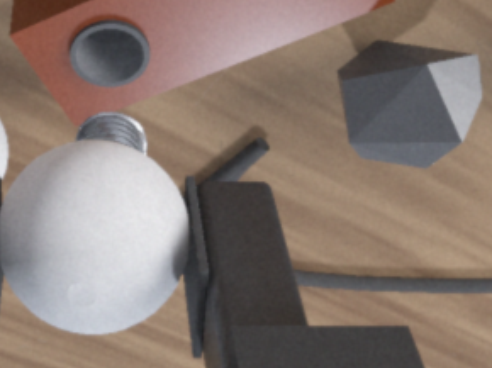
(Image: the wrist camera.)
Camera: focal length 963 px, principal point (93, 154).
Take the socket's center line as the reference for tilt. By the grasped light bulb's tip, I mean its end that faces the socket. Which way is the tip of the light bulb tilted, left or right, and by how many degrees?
Right, 6 degrees
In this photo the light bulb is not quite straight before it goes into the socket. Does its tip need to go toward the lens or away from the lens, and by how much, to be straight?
Toward the lens, 14°
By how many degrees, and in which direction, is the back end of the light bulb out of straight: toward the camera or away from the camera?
14°, toward the camera
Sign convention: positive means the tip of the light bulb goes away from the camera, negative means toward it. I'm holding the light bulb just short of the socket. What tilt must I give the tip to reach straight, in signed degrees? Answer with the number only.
-14
